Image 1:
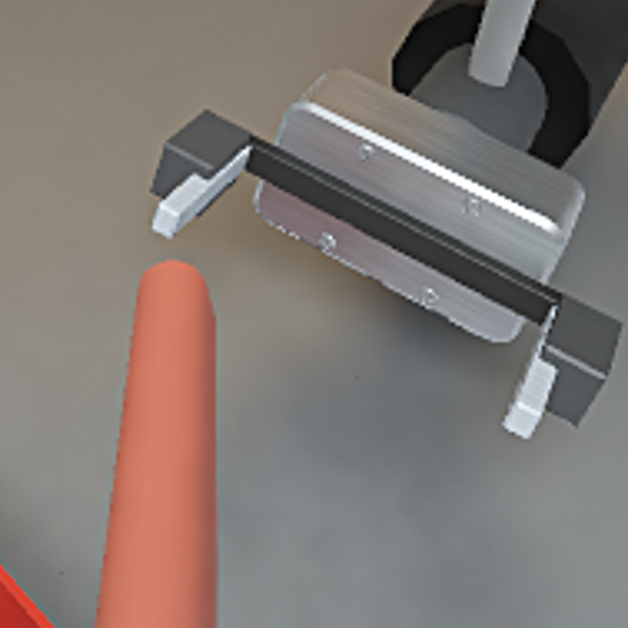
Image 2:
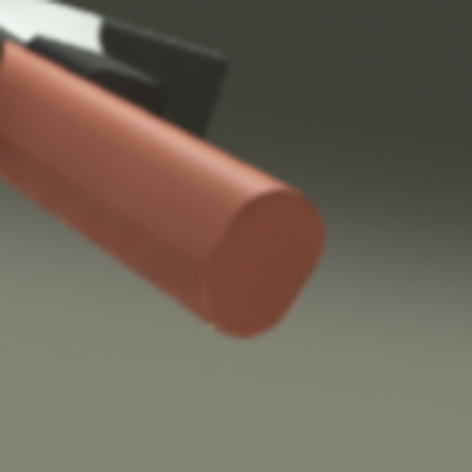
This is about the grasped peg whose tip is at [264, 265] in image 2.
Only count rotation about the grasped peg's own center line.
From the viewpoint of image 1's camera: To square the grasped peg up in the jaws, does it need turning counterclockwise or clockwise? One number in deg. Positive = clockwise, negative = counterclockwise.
15

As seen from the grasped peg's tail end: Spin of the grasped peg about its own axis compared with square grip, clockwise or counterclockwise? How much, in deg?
Counterclockwise, 15°

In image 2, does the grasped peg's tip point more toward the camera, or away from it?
Toward
